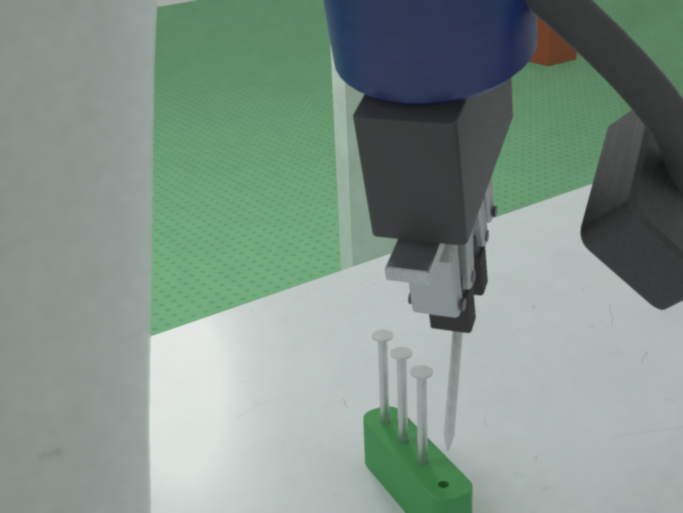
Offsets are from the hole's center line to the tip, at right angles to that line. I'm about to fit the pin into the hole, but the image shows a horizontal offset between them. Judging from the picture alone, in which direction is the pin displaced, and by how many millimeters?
Right, 1.7 mm.
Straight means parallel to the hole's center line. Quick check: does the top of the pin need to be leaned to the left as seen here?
Yes.
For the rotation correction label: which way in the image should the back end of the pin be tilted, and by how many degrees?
Left, 5°
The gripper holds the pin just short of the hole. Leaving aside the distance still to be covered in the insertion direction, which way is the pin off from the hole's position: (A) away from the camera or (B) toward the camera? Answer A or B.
B
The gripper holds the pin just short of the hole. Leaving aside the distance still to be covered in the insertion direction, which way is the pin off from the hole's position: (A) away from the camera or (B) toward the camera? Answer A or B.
B
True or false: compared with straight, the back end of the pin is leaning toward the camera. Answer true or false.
false
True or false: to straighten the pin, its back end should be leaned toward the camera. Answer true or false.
true
